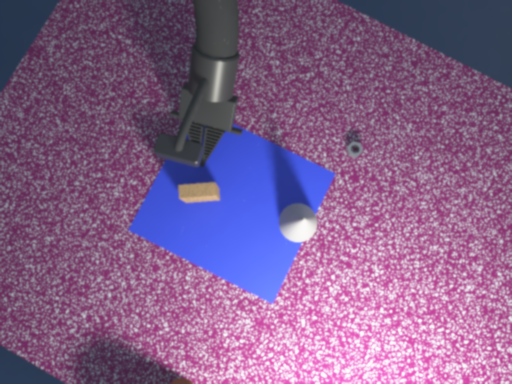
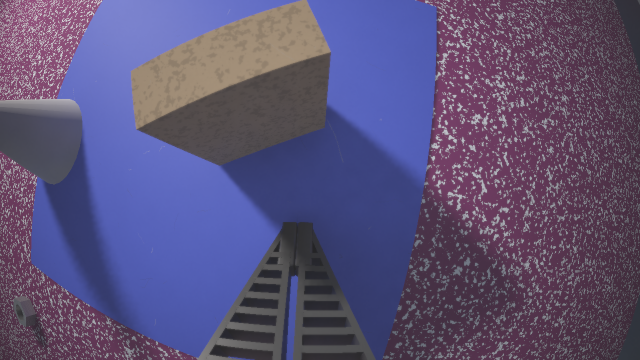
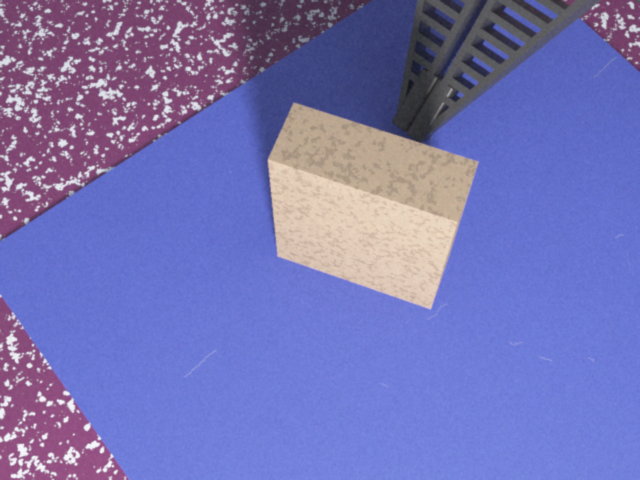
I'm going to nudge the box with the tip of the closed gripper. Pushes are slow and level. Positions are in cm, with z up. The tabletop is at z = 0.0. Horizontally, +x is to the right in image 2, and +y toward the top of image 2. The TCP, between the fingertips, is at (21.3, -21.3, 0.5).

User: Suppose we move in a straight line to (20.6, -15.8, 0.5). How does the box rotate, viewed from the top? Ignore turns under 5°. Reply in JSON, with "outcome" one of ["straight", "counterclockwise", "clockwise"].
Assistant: {"outcome": "counterclockwise"}

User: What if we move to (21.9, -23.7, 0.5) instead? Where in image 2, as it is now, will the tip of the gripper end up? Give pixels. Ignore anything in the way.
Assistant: (309, 274)

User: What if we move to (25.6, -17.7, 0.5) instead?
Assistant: (380, 158)
